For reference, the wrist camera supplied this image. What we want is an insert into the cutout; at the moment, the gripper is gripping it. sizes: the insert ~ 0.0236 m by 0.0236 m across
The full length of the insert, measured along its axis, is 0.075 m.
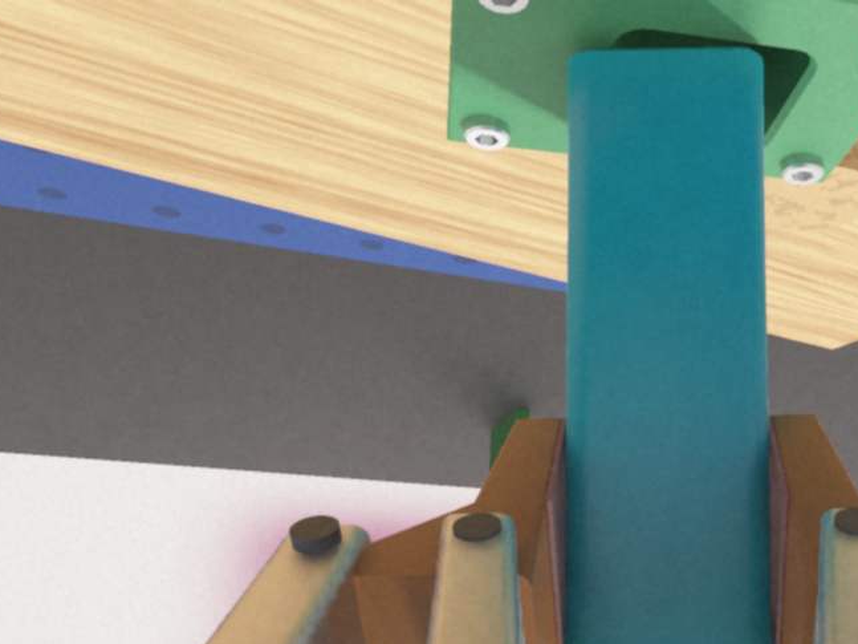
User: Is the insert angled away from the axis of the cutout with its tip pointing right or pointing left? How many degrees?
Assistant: Left, 1°
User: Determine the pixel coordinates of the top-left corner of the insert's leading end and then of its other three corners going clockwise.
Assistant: [572, 48], [758, 46], [745, 134], [587, 136]
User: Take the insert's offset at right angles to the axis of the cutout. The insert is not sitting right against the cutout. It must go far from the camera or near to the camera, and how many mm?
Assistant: Far from the camera, by 2 mm.
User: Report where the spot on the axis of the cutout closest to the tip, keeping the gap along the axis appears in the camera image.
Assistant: [697, 102]
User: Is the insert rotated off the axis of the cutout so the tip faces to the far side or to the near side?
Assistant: Near side
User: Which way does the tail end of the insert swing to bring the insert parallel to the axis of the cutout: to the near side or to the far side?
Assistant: Near side
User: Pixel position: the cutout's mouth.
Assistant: [697, 97]
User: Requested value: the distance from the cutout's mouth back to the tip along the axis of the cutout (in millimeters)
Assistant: 1 mm
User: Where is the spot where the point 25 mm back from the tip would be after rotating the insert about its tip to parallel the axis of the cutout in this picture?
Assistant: [664, 278]
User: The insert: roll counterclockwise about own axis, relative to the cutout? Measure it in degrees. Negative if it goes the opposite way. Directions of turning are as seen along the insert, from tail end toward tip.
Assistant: 13
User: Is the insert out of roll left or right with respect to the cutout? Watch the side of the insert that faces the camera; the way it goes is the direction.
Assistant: Left
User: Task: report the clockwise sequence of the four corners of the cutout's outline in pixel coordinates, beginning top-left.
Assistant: [623, 29], [818, 57], [757, 152], [592, 132]
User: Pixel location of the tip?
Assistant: [665, 95]
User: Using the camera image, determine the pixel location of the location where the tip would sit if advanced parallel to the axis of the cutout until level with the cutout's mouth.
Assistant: [665, 90]
